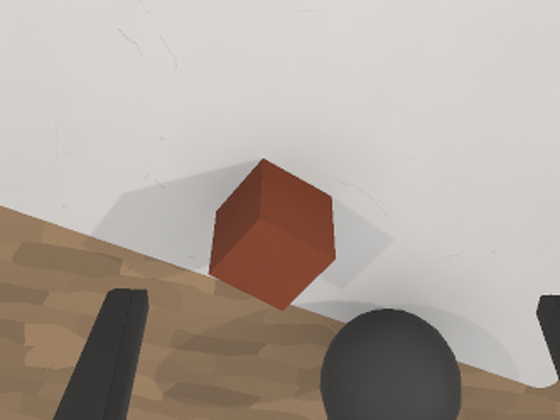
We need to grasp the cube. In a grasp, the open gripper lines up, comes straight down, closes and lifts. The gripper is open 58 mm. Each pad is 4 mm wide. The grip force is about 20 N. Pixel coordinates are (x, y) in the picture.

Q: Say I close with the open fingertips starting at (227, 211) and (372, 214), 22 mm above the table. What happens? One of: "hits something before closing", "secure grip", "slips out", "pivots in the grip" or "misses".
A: slips out
